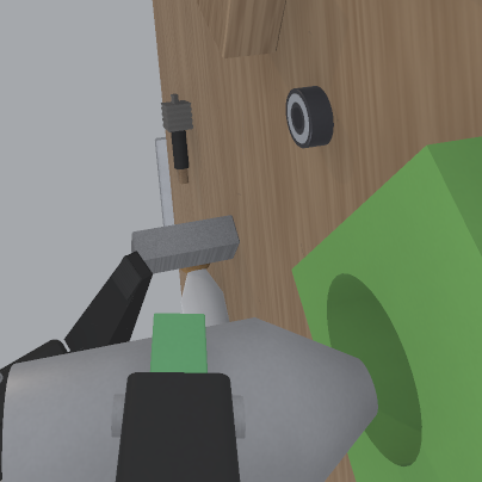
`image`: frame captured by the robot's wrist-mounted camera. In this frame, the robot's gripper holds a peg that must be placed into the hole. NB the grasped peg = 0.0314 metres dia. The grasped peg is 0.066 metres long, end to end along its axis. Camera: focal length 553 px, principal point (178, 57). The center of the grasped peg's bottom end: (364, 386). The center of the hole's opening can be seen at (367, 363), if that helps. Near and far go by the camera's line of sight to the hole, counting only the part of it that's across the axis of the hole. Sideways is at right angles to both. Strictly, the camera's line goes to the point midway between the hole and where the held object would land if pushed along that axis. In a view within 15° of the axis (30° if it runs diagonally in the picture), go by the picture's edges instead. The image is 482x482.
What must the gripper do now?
Move the peg 4 mm toward the top of the picture and 2 mm further from the camera. Then slide it straight in.
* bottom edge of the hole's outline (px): (403, 466)
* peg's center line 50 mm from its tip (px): (109, 443)
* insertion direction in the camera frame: [0.97, -0.11, 0.20]
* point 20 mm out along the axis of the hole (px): (275, 385)
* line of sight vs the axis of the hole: 66°
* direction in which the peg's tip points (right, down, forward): [0.98, -0.10, 0.17]
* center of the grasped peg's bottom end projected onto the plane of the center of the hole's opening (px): (378, 383)
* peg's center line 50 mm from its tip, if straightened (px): (110, 450)
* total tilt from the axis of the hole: 2°
